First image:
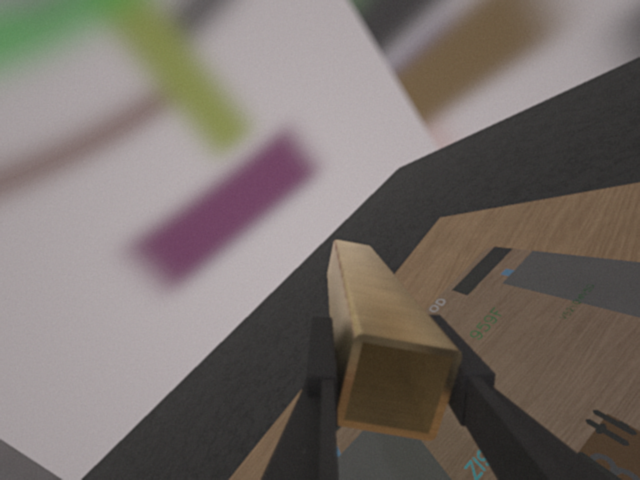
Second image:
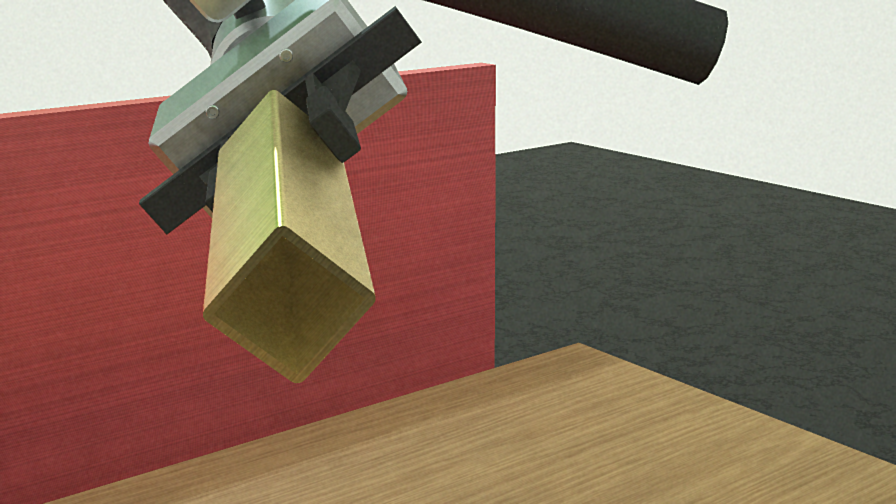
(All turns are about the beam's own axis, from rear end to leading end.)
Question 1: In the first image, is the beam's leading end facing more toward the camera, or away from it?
away
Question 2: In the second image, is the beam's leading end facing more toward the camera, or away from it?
toward
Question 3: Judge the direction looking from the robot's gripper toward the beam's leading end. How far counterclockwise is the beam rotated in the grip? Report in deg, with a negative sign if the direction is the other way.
-12
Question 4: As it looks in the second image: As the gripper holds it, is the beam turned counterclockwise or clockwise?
counterclockwise
